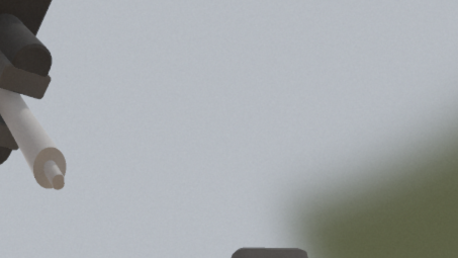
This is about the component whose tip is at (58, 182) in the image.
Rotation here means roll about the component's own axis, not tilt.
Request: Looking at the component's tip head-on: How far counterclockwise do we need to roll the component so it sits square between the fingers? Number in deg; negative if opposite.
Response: -32

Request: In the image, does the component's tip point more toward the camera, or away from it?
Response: Toward

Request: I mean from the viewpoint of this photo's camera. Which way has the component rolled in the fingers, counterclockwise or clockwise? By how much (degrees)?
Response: 32 degrees counterclockwise

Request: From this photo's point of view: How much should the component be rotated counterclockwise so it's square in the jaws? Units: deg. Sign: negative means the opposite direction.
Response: -32

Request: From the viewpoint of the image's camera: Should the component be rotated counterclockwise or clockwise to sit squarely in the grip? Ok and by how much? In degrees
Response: 32 degrees clockwise
